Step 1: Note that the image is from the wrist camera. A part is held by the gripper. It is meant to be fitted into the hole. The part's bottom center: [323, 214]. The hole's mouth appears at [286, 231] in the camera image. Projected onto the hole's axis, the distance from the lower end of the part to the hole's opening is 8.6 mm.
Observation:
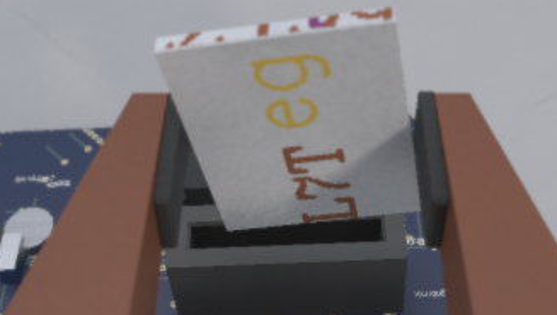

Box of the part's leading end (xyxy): [227, 197, 422, 231]
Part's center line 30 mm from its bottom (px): [276, 43]
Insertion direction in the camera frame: [0.03, 0.70, 0.71]
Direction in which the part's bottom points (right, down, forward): [0.17, 0.68, 0.71]
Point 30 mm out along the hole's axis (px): [273, 74]
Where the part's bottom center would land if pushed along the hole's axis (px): [324, 253]
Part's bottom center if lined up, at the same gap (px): [282, 192]
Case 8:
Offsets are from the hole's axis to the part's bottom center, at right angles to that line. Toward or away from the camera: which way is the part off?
Toward the camera
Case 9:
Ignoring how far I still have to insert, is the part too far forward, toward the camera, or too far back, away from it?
It's too far forward.
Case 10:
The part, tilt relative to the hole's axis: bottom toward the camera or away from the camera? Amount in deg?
0°
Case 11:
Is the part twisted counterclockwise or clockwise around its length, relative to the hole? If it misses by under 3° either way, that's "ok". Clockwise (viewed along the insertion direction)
ok
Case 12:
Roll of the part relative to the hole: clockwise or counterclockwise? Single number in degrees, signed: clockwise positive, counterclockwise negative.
1
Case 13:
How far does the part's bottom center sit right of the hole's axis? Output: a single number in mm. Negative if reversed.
5
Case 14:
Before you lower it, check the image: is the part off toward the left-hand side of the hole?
No
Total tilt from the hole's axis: 8°
